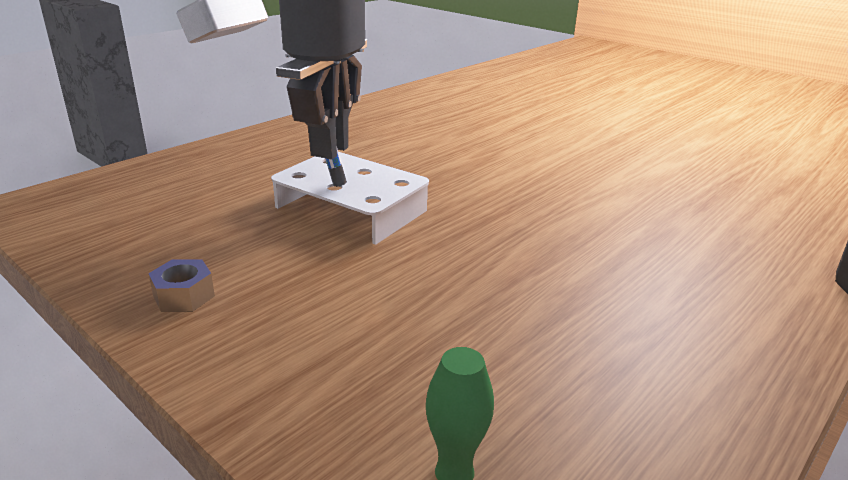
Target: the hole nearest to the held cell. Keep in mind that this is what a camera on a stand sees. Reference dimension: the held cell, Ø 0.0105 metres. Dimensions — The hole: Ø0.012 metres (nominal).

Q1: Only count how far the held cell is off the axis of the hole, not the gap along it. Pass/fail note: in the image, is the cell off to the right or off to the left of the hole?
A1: Off to the right

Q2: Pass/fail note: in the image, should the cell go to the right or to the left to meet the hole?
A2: To the left

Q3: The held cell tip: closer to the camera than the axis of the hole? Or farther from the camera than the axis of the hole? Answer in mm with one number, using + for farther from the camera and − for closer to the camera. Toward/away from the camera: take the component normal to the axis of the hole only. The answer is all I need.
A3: -1.8

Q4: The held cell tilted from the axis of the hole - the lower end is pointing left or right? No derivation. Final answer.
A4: Right

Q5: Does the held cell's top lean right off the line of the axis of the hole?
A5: No
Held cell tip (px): (340, 184)
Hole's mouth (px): (334, 187)
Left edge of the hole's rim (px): (326, 187)
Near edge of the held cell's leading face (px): (340, 186)
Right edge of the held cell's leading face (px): (346, 182)
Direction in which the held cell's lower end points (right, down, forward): [0.21, 0.87, 0.44]
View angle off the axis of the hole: 65°
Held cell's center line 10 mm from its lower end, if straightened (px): (339, 171)
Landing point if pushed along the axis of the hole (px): (340, 187)
